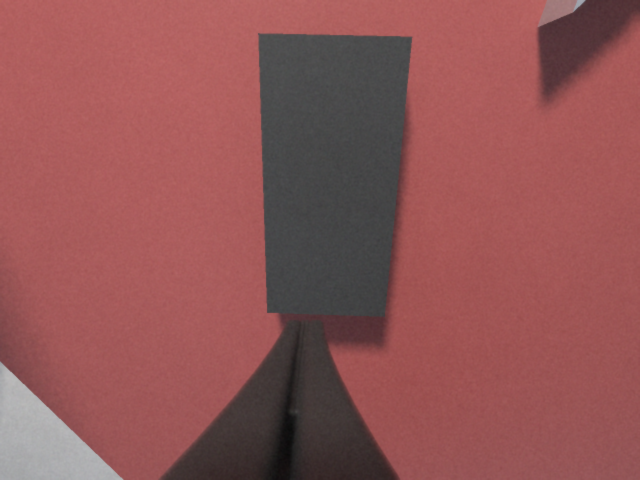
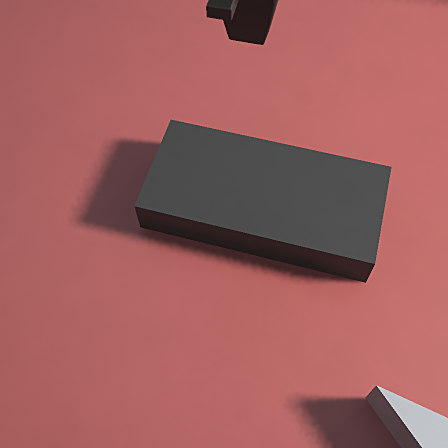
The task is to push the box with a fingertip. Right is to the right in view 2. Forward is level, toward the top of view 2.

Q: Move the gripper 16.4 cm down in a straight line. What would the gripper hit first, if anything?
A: The box
